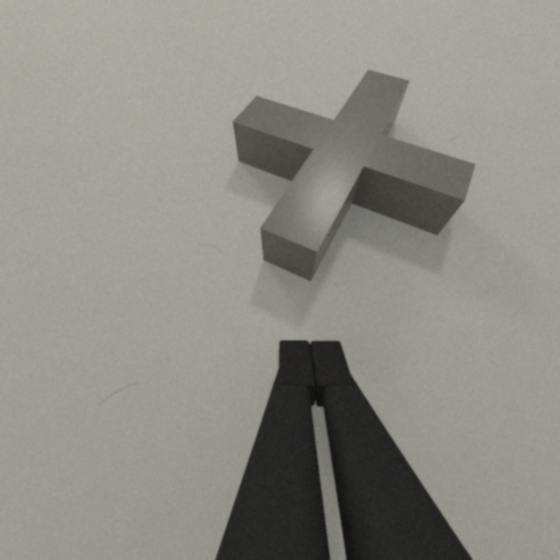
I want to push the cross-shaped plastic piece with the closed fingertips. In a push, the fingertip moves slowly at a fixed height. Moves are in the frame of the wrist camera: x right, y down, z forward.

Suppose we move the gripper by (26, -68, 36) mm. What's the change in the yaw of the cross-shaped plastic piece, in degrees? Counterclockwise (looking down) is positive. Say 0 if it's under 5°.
0
